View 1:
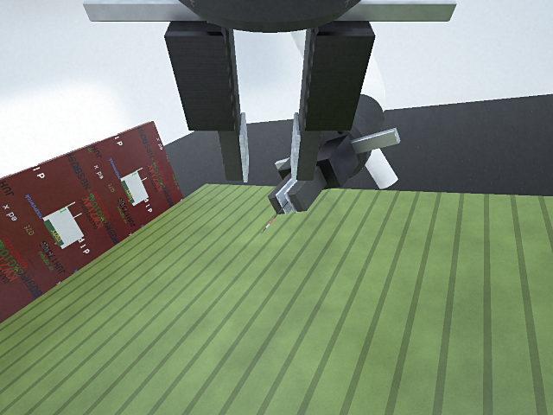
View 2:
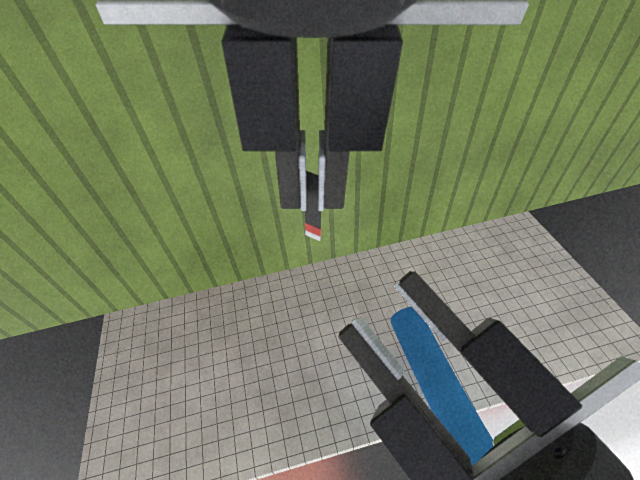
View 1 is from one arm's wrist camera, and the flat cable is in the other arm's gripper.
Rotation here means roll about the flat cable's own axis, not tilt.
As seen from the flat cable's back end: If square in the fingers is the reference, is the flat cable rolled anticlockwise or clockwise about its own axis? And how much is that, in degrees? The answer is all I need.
29.4° clockwise
